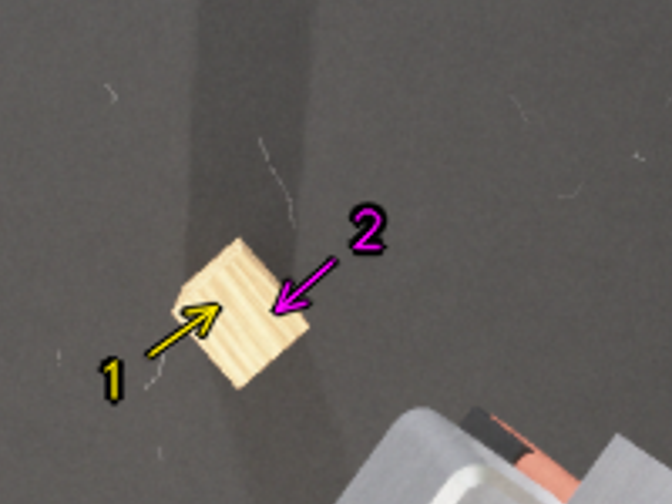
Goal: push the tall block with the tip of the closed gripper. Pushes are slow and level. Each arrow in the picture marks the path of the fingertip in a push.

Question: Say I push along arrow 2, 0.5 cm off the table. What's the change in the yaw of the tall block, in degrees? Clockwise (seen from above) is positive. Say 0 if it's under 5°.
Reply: 32
